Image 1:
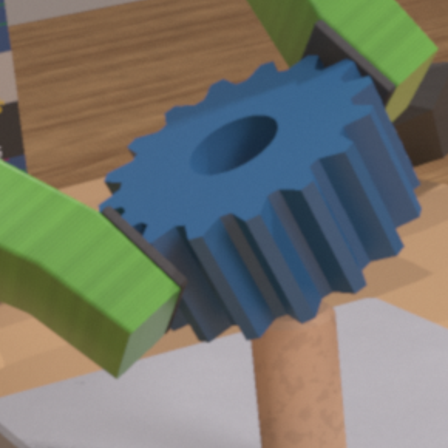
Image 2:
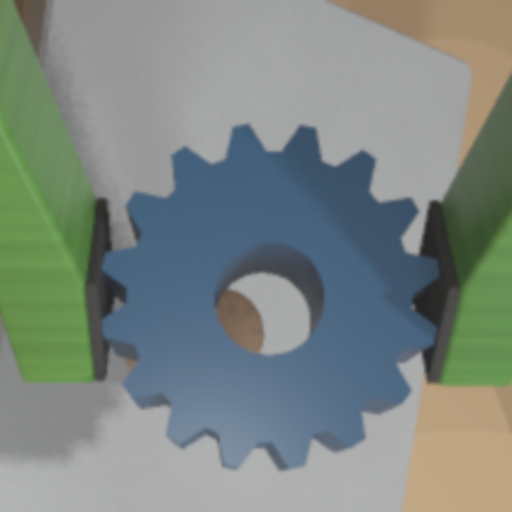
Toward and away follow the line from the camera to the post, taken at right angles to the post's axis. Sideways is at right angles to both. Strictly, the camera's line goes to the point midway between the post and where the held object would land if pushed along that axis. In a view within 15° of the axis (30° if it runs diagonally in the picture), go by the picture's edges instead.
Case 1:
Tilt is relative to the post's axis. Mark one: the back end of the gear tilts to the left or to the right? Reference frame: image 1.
left
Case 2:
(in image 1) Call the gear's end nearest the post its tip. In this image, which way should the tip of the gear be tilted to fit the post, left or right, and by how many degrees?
Left, 19.7 degrees
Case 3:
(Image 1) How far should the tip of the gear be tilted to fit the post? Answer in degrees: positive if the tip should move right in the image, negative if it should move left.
-19.7°
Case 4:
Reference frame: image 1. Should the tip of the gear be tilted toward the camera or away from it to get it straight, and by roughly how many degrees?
Toward the camera, 16.1°
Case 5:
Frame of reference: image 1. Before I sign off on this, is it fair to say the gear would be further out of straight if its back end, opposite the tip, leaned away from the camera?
No
